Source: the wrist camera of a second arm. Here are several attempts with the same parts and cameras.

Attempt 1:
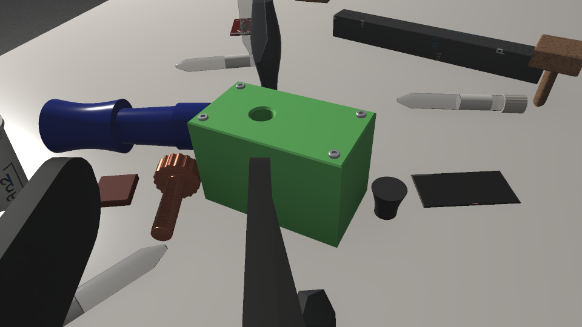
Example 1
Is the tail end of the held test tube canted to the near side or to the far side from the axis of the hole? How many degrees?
0°
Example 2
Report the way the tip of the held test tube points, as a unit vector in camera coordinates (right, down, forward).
[0.03, 0.77, 0.64]
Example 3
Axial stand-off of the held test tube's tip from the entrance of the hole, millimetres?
26.4 mm

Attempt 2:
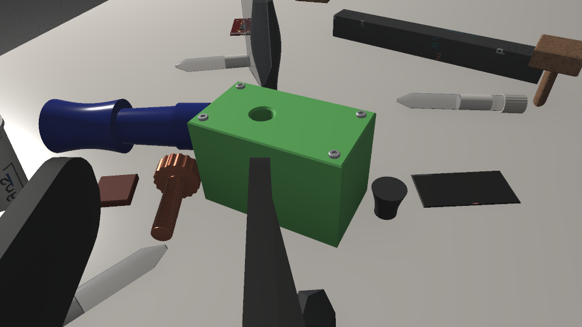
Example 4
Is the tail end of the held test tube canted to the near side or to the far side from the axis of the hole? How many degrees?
0°
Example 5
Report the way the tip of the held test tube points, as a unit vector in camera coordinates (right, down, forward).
[0.03, 0.77, 0.64]
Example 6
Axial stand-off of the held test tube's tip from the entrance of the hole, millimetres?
11.1 mm

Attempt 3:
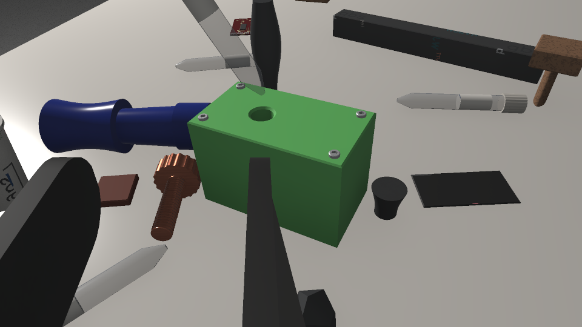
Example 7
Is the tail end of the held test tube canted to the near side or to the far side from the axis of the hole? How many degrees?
Far side, 8°
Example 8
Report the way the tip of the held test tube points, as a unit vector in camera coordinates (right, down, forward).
[0.51, 0.70, 0.49]
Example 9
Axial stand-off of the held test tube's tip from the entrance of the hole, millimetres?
9.7 mm

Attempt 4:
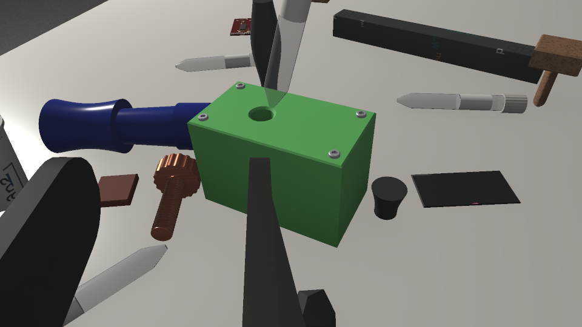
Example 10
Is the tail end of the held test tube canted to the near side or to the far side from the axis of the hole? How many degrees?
Near side, 3°
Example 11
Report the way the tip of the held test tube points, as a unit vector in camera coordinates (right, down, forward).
[-0.22, 0.73, 0.65]
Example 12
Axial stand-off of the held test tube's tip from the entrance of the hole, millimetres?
9.1 mm

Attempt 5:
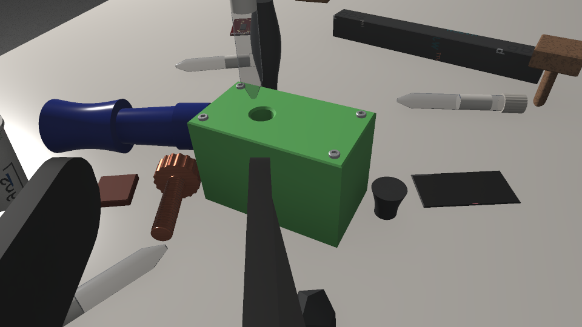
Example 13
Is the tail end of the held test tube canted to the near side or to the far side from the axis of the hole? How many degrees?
0°
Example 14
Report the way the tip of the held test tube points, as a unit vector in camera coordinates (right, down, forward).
[0.03, 0.76, 0.65]
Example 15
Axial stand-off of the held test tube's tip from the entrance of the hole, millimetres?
6.4 mm

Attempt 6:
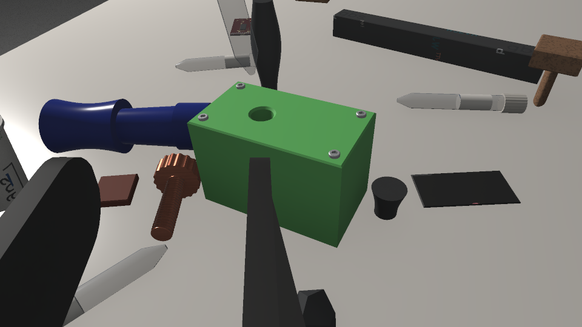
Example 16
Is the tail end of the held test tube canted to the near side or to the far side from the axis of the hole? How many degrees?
Far side, 3°
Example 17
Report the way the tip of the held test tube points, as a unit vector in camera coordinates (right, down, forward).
[0.20, 0.77, 0.60]
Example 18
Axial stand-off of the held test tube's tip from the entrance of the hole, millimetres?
19.6 mm

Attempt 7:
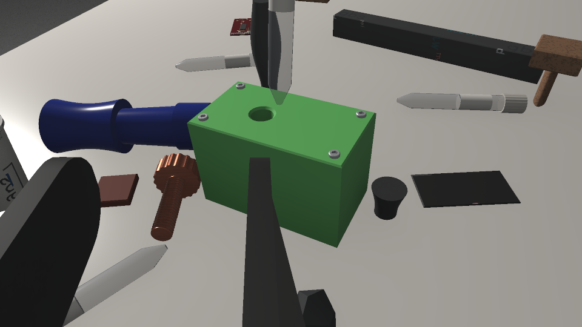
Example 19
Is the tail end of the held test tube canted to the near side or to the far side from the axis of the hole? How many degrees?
Far side, 9°
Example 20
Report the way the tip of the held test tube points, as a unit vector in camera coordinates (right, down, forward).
[-0.04, 0.86, 0.52]
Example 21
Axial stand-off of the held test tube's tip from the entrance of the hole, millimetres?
6.2 mm

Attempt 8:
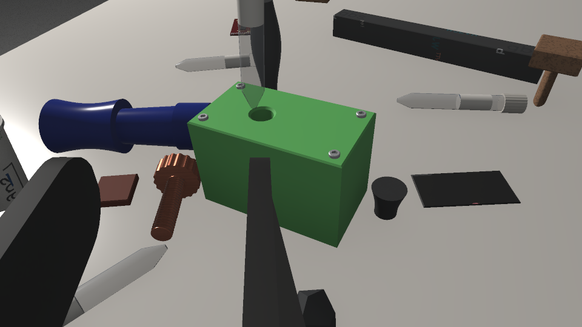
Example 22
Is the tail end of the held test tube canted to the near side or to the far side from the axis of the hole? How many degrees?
Near side, 2°
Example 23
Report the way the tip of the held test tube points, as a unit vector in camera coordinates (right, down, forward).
[-0.04, 0.75, 0.66]
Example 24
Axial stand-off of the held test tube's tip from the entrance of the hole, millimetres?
2.7 mm
